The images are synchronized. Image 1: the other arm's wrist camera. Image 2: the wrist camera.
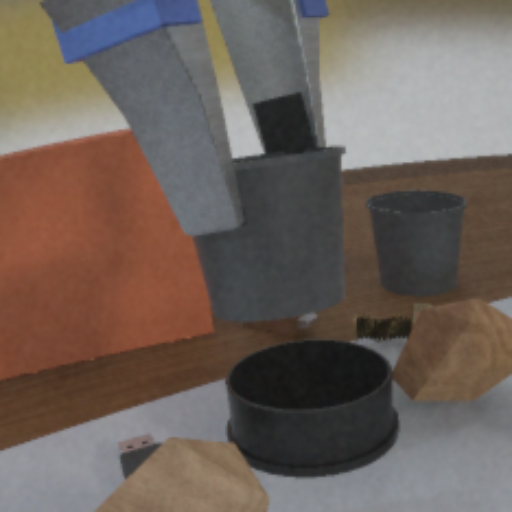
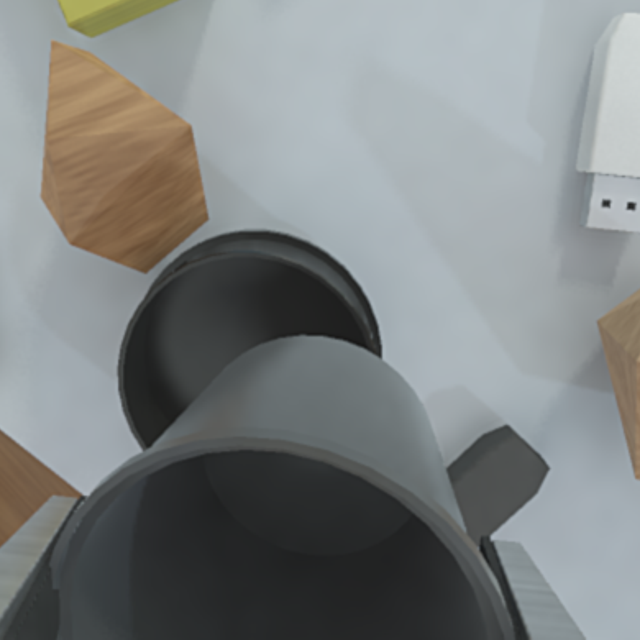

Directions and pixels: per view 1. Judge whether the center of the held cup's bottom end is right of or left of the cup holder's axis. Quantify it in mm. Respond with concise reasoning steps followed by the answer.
Leading end at [278, 303], cup holder at [308, 371]
Gap along the axis ≈ 29.6 mm
Pushed straight in, it lands at [287, 390]
Its miss has a component of 22.7 px left
Scale that way ≈ 3.07 px/mm
Offset = 22.7 / 3.07 = 7.4 mm
Answer: left, 7.4 mm
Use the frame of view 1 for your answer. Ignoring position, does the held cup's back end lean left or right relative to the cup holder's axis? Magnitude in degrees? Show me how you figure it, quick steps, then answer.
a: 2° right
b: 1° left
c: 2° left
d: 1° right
Leading end at [278, 303]
30 mm back along its center line: [264, 204]
If it were straight, that would be at [268, 206]
The difference has a component of 4.5 px left
At about 3.47 px/mm, that's 4.5 / 3.47 = 1.3 mm
Its back end leans asin(1.3 / 30) = 2° that way, so its leading end points right
Answer: c
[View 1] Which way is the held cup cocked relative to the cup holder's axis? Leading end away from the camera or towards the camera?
towards
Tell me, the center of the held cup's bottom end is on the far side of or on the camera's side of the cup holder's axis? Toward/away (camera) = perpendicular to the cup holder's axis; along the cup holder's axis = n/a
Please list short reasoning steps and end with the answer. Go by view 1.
View 1: leading end at [278, 303], cup holder at [308, 371]
View 2: leading end at [312, 449], cup holder at [246, 381]
Let g be the gap along the axis, d the offset away from view 1's camera, and s the offset to the right in view 1
s ≈ -7.4 mm
In view 1 it looks 21.4 mm out along the axis: 0.9 g + 0.43 d + 0.01 s = 21.4
In view 2 it looks 14.2 mm across the axis (right is positive): -0.72 d - 0.69 s = 14.2
Solving: g = 29.9 mm, d = -12.6 mm
Answer: camera's side
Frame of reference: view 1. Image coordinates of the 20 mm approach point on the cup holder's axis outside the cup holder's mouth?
[303, 315]
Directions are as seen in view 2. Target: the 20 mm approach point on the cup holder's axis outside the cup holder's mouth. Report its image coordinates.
[233, 417]
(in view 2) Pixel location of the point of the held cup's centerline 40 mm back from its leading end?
[272, 629]
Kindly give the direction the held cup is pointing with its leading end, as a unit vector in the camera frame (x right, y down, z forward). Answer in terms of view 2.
[0.19, -0.20, 0.96]
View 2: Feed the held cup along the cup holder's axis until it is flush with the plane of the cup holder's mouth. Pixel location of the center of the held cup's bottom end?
[315, 389]
